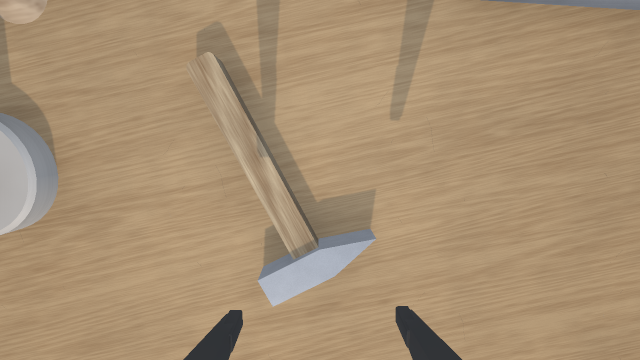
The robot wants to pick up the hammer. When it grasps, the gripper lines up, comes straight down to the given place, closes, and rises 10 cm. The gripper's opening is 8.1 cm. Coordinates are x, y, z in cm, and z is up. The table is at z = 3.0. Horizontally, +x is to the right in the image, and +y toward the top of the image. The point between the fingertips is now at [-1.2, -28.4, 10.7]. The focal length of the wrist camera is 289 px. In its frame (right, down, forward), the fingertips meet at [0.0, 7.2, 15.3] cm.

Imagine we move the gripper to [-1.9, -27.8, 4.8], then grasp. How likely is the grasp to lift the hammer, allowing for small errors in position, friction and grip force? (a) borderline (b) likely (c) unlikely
a

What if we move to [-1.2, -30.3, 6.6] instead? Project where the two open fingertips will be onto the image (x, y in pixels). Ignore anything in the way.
[259, 305] and [377, 302]

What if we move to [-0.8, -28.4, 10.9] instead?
[249, 319] and [404, 316]
